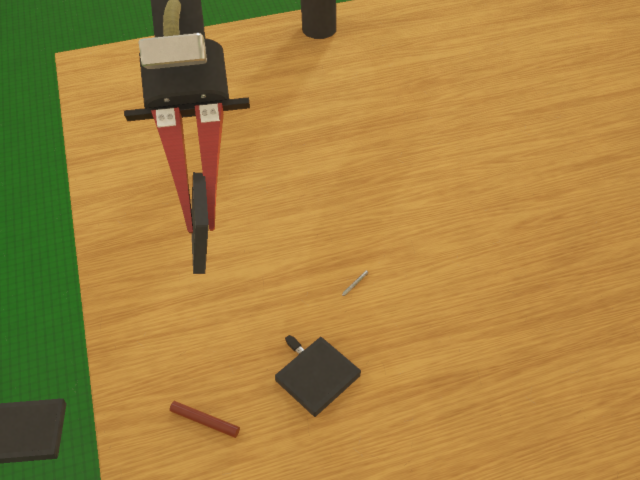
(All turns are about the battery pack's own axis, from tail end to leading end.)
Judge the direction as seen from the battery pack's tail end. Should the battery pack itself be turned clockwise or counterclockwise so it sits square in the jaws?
clockwise
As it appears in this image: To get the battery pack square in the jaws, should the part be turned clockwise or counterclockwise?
counterclockwise
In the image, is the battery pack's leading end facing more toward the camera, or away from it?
toward
